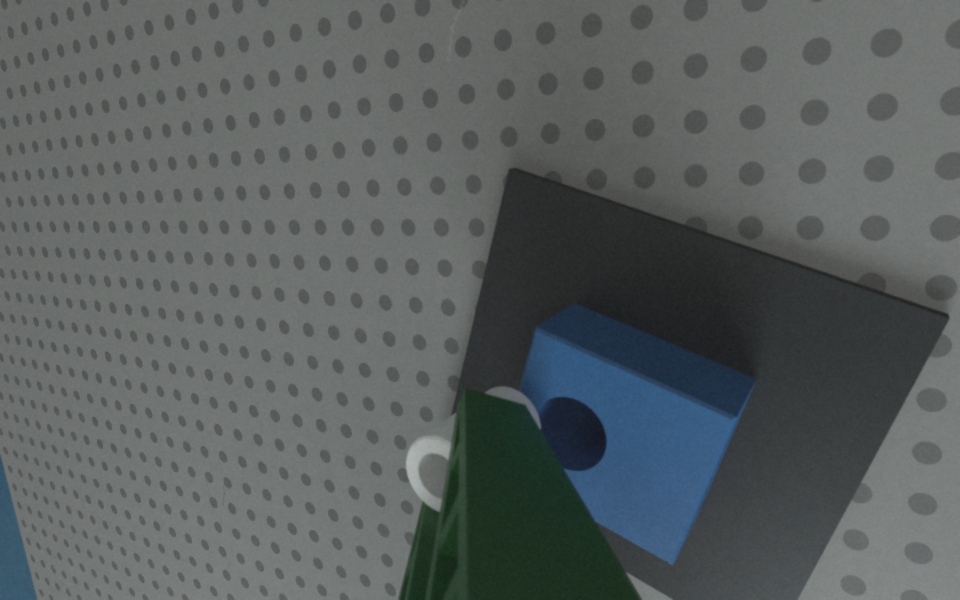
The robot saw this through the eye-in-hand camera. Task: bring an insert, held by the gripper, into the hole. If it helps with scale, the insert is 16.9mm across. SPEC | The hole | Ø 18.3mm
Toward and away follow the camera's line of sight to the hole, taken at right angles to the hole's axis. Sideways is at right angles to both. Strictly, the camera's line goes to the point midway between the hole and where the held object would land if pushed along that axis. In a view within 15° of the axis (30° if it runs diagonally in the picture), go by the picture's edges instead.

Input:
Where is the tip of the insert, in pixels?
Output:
(508, 420)

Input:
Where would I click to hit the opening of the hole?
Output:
(568, 434)

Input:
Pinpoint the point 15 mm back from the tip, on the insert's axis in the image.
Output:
(475, 446)

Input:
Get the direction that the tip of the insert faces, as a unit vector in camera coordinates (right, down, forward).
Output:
[0.52, -0.23, 0.82]

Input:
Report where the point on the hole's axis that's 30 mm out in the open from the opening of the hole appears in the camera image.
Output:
(506, 495)

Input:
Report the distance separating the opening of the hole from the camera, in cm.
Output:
15.9 cm

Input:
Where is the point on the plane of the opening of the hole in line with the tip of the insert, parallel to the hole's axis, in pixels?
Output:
(515, 414)

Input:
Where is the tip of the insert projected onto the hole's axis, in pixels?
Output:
(562, 441)

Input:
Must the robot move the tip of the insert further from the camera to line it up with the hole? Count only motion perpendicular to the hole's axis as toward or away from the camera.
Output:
no

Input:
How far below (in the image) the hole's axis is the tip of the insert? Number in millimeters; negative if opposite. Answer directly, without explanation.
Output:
-11.5
